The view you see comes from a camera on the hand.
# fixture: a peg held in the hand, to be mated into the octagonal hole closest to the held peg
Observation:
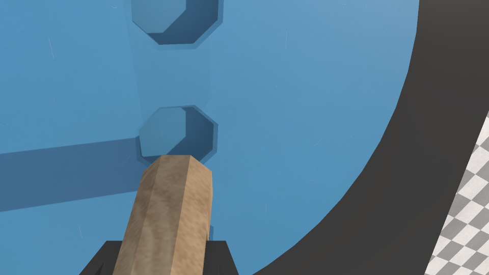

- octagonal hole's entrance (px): (177, 142)
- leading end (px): (178, 182)
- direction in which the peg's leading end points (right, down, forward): [0.00, -0.54, 0.84]
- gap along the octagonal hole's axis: 9.8 mm
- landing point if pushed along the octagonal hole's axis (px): (173, 160)

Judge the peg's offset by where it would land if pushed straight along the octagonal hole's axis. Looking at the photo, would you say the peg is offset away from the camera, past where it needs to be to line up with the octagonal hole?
Yes

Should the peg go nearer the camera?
Yes

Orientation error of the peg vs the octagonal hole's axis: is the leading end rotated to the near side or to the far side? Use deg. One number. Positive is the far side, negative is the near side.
3

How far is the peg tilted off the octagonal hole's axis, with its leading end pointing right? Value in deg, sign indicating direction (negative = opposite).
15

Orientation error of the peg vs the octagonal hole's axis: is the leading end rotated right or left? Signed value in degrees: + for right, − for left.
15
